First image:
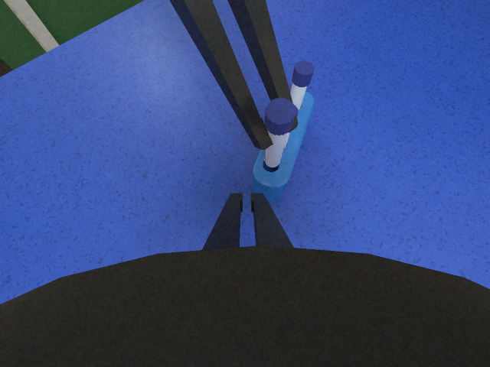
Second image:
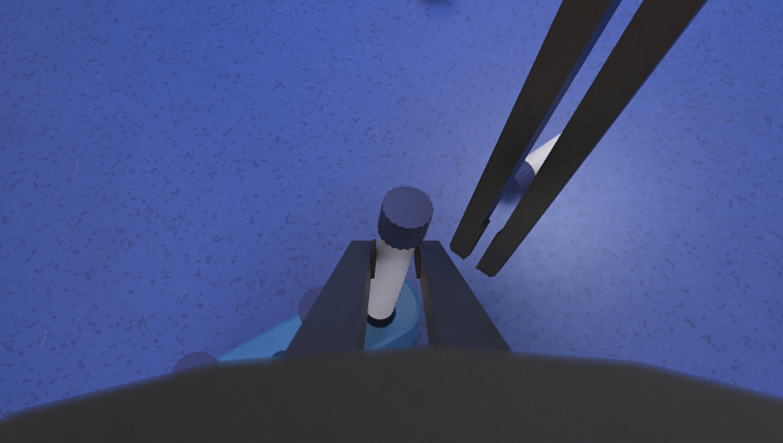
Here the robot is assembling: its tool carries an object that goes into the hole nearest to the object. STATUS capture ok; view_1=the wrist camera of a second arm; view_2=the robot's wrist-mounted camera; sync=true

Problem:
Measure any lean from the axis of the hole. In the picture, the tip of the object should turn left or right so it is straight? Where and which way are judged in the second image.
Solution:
right

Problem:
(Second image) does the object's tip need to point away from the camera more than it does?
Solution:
yes

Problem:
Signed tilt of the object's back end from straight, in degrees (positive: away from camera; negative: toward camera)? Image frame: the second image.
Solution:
+4°
